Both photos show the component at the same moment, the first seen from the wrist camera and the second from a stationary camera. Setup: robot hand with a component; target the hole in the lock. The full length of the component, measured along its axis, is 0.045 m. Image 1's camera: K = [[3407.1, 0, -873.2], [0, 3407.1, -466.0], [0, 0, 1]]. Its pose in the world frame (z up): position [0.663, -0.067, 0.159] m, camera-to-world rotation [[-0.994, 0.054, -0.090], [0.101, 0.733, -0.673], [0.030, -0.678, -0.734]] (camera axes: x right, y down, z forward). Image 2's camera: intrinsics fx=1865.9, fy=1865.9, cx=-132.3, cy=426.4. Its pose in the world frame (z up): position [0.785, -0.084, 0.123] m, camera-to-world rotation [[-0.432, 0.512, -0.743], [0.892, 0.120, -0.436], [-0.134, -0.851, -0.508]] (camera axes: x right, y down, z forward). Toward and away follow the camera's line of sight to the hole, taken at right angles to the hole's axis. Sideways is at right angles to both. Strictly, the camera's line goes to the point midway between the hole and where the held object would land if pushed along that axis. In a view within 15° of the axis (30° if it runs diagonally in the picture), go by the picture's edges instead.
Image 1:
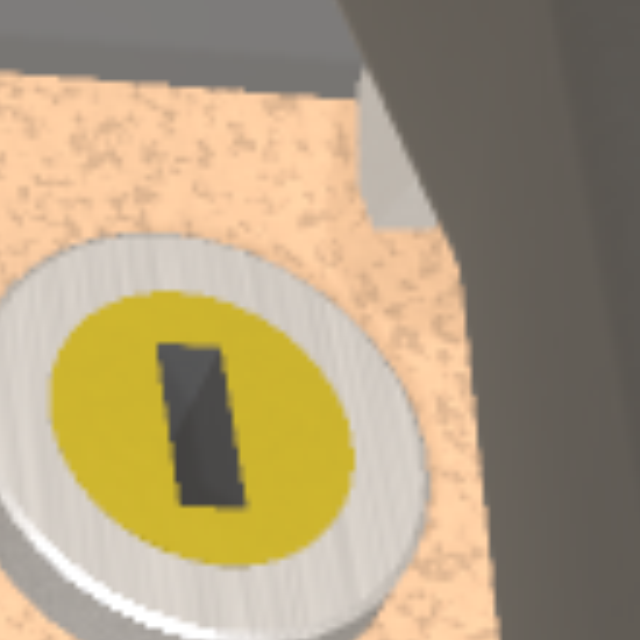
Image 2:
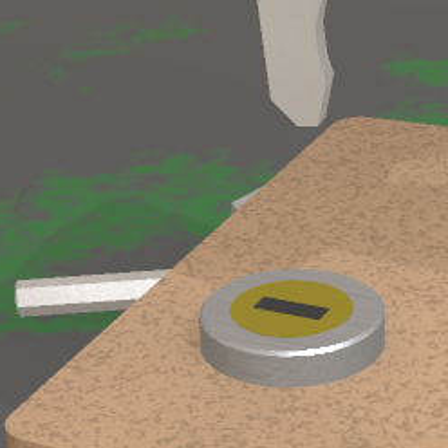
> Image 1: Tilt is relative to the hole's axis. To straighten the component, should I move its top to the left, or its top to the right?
Top to the right

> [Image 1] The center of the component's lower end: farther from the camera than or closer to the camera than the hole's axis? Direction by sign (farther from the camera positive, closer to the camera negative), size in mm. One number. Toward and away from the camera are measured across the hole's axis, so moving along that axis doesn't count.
-0.8

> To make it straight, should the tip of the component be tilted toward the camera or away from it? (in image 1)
The tip should be tilted 4° away from the camera.

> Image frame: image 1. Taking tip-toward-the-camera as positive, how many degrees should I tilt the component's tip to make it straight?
-4 degrees

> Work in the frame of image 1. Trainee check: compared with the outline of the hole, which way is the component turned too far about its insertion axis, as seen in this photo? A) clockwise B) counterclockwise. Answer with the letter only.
B

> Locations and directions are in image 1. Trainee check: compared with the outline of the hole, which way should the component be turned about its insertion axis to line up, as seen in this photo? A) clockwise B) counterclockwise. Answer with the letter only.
A

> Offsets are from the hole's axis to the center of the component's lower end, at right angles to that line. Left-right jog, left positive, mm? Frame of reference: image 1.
2.5 mm

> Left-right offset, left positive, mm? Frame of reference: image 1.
-2.5 mm
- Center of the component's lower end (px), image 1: [395, 206]
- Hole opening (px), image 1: [200, 425]
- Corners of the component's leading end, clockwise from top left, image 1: [357, 183], [417, 183], [432, 228], [373, 228]
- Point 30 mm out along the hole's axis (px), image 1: [408, 37]
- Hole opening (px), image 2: [290, 308]
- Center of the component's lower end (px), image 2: [311, 122]
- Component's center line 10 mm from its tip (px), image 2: [300, 31]
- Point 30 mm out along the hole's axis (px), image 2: [285, 49]
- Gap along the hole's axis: 21.6 mm
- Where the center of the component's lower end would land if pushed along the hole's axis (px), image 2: [314, 304]
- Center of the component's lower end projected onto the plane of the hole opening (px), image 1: [245, 469]

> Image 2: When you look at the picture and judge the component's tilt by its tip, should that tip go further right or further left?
The tip should go further left.

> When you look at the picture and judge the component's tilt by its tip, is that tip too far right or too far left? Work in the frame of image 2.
The tip is too far right.

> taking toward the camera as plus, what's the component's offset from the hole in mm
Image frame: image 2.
-0.7 mm
